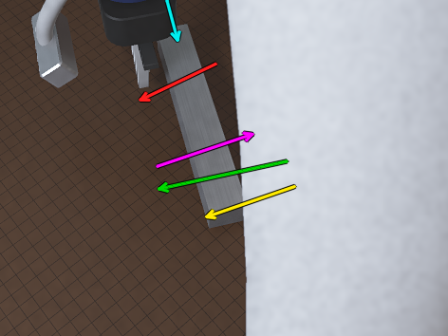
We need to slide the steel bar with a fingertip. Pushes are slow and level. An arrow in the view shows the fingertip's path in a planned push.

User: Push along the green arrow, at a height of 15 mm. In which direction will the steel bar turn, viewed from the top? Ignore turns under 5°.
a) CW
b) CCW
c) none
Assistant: a
